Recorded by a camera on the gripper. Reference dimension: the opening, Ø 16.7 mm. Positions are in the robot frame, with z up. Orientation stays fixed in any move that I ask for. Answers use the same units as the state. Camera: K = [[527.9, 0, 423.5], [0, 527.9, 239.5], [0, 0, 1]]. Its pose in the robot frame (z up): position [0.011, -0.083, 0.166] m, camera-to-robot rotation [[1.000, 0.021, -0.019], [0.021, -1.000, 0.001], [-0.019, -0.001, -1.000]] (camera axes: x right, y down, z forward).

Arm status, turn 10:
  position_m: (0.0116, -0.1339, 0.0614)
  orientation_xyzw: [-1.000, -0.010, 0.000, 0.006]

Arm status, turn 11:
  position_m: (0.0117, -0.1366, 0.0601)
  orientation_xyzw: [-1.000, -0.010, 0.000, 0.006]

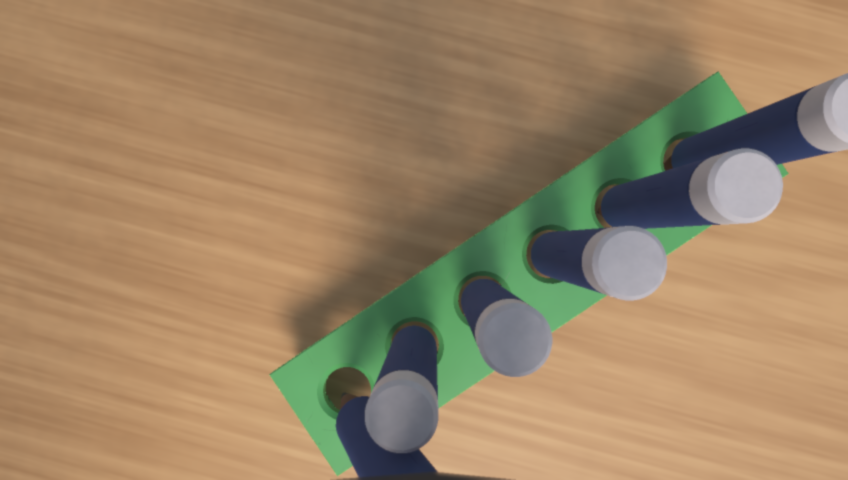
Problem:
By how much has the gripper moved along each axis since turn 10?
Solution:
(0.0001, -0.0027, -0.0013)
